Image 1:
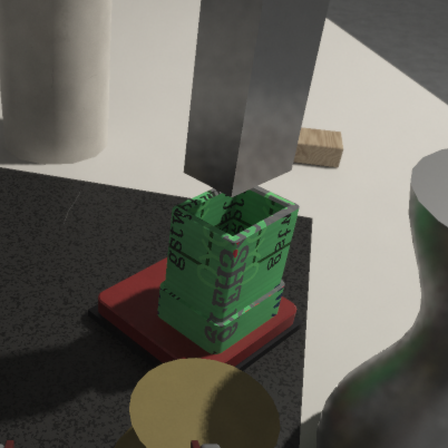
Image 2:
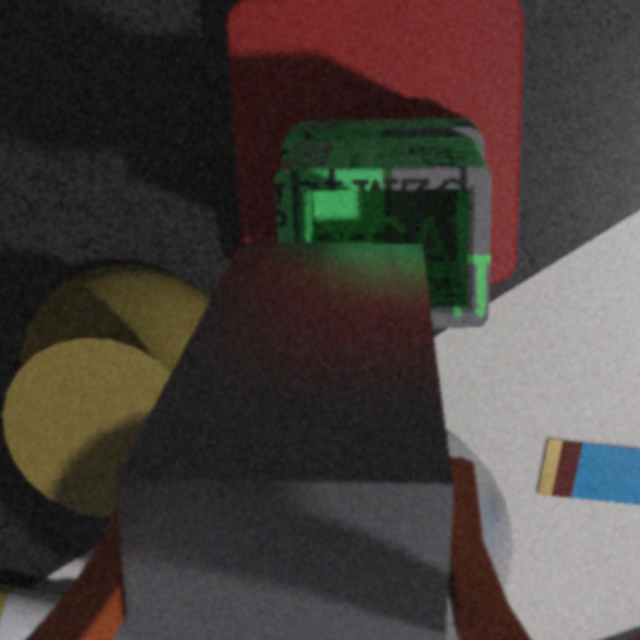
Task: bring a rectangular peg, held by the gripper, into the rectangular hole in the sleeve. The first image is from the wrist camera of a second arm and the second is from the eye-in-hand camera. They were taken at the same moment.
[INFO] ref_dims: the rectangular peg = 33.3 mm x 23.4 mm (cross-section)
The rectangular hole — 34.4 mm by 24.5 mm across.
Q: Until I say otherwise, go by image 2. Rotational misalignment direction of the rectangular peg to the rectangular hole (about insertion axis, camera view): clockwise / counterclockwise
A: clockwise
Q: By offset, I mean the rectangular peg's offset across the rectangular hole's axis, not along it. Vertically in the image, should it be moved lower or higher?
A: Higher
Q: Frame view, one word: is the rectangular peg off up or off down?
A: down
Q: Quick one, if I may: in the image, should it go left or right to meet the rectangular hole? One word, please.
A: right
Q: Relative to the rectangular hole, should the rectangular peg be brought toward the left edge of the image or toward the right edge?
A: It should be brought toward the right edge.
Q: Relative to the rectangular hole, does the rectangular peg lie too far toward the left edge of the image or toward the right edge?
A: It lies too far toward the left edge.
